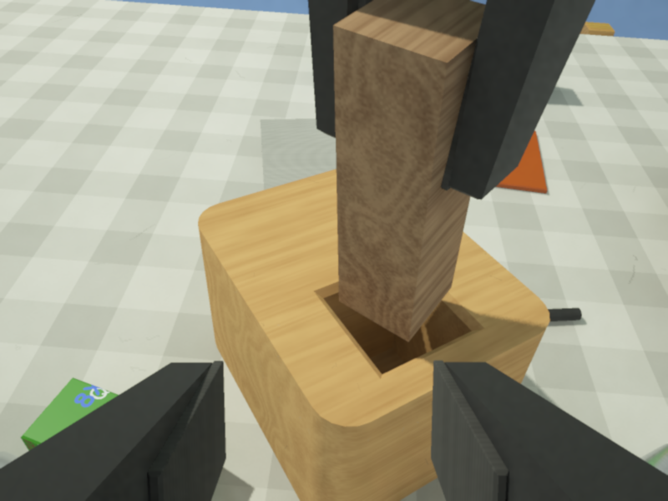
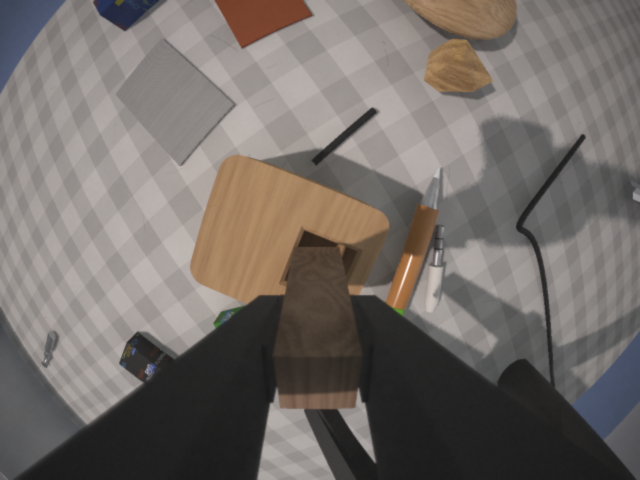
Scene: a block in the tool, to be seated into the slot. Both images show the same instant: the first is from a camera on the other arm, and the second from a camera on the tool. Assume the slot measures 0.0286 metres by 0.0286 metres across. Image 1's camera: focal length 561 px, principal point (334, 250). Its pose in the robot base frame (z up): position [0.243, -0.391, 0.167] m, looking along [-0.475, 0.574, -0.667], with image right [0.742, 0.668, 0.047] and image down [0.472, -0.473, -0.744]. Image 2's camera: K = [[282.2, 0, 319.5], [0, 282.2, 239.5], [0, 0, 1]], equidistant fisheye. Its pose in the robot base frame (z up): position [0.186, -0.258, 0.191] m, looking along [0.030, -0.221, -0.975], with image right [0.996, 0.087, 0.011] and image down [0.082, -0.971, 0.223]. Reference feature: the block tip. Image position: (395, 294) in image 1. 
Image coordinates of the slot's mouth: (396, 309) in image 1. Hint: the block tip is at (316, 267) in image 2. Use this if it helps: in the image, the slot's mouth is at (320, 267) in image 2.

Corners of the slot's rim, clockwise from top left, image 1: (323, 293), (408, 259), (473, 326), (382, 369)
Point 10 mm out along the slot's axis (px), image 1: (401, 282)
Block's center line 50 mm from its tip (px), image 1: (411, 137)
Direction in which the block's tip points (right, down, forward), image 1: [0.02, 0.68, 0.73]
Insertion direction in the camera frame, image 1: [-0.05, 0.74, 0.67]
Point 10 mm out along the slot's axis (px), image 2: (320, 274)
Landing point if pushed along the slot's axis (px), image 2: (316, 265)
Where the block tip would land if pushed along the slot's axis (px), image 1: (393, 303)
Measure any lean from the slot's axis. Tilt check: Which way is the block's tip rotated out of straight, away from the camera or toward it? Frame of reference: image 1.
The tip is rotated 6° away from the camera.
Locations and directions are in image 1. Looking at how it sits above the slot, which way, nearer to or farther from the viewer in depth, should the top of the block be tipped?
Away from the viewer
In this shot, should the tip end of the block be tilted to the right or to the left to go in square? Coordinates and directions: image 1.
It should be tilted to the left.
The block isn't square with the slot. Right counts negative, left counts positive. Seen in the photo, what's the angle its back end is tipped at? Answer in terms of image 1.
3°
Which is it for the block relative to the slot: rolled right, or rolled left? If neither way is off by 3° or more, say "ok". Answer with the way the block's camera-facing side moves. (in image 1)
Right
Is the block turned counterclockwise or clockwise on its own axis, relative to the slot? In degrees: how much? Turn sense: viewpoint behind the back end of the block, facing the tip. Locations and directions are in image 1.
Counterclockwise, 22°
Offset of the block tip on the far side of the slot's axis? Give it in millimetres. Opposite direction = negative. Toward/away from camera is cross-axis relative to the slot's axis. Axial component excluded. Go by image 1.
1.9
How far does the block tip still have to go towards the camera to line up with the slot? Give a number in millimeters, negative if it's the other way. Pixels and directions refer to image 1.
1.9
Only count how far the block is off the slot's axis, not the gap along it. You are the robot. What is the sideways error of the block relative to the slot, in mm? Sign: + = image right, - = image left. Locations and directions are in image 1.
-1.0 mm
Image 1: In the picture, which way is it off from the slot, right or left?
left
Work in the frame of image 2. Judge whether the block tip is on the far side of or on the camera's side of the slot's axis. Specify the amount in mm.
Camera's side, 1.3 mm
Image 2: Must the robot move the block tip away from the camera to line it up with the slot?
Yes
